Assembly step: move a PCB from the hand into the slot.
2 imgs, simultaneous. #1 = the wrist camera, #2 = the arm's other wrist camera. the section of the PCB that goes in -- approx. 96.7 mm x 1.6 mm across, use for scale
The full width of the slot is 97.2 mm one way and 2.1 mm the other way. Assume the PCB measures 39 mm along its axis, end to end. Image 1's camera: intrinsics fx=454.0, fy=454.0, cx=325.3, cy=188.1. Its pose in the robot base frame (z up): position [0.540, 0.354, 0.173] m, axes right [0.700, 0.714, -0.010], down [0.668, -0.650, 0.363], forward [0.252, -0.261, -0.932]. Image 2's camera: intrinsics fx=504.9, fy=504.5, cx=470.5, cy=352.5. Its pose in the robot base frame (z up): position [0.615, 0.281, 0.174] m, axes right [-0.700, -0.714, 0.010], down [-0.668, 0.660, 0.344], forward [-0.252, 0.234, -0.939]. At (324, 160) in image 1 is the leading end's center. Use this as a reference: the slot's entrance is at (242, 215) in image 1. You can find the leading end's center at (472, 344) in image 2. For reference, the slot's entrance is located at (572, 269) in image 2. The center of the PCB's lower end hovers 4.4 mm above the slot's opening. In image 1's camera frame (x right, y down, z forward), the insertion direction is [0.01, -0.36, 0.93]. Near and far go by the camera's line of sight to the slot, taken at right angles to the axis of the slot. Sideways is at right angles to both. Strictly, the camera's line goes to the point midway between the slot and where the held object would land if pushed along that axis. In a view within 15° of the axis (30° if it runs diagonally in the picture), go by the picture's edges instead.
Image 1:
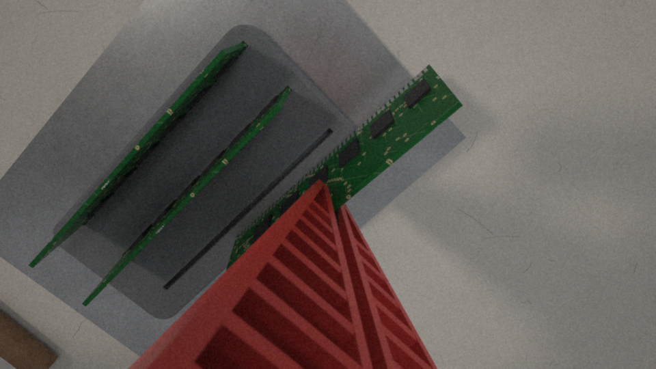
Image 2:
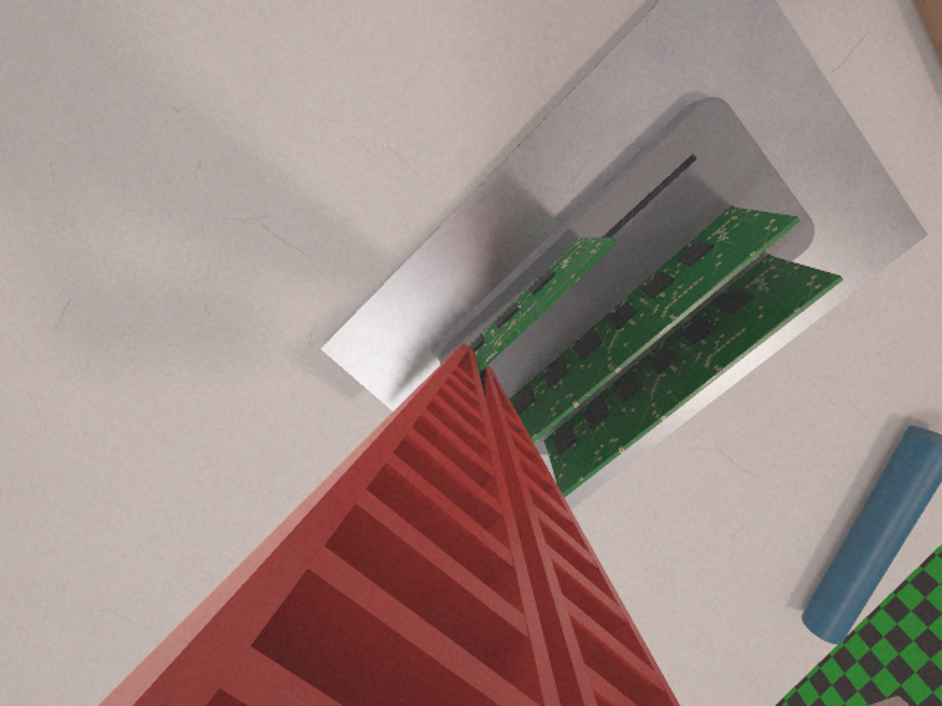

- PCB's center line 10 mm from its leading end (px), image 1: (324, 172)
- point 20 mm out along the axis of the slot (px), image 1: (231, 238)
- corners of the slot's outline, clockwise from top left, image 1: (165, 284), (325, 131), (329, 135), (169, 287)
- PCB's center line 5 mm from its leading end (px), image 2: (472, 347)
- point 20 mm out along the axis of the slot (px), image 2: (585, 282)
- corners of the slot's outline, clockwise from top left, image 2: (467, 361), (687, 159), (691, 164), (471, 365)
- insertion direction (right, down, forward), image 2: [-0.01, -0.34, 0.94]
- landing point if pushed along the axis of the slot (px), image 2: (471, 340)
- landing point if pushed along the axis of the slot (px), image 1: (324, 156)

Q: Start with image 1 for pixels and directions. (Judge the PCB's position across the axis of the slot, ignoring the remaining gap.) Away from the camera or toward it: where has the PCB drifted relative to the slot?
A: Toward it

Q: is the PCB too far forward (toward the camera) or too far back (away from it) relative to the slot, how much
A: too far forward, 32.1 mm

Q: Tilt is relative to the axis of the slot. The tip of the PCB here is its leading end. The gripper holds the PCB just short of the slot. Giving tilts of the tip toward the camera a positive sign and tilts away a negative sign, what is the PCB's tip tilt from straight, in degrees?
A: +7°

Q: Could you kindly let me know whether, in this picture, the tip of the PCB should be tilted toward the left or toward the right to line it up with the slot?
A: The tip should be tilted toward the right.

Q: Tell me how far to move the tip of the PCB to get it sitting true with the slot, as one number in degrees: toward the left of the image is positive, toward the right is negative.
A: -2°

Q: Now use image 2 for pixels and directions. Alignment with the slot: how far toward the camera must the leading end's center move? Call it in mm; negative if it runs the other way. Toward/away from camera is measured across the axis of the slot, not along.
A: 9.5

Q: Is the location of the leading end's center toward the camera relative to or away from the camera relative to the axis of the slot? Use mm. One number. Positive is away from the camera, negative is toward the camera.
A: 9.5
